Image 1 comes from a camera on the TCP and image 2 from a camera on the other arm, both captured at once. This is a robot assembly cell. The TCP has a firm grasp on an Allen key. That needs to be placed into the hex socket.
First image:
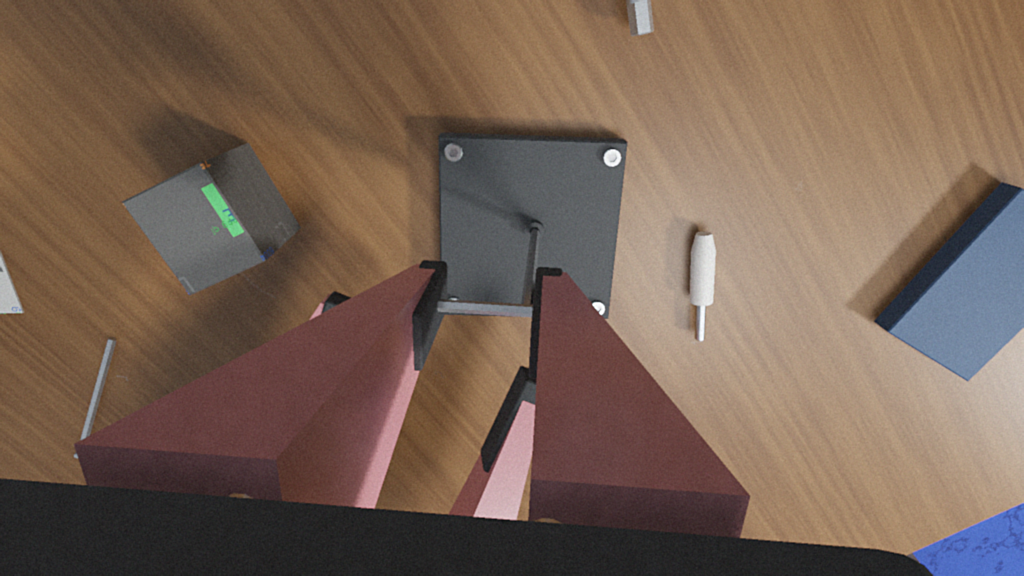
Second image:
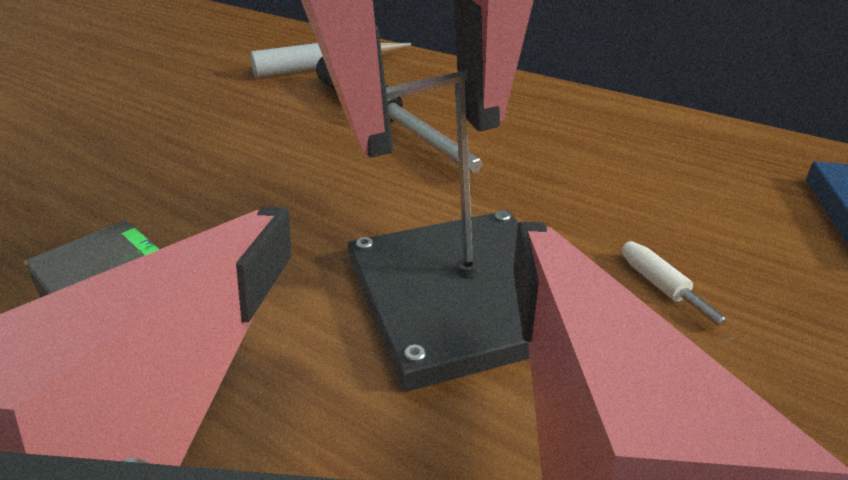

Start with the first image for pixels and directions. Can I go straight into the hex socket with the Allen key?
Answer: No. Tilt the Allen key's back end 5° right, pivoting on its leading end. Then guide it straight in.
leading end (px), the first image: (535, 233)
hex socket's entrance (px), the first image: (534, 231)
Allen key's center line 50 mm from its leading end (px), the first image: (529, 284)
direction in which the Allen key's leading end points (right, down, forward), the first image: [0.07, -0.39, 0.92]
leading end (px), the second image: (468, 259)
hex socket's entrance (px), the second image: (467, 263)
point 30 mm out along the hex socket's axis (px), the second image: (471, 191)
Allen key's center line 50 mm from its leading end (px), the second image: (462, 133)
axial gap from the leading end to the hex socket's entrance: 1.8 mm
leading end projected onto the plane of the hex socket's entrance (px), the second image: (468, 263)
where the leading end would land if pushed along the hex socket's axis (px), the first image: (535, 231)

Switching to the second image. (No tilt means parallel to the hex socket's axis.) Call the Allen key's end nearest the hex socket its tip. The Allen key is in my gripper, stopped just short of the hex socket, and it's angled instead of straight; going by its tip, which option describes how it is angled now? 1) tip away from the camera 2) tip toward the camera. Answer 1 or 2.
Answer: 1

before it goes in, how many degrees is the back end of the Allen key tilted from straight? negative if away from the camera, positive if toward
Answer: +2°
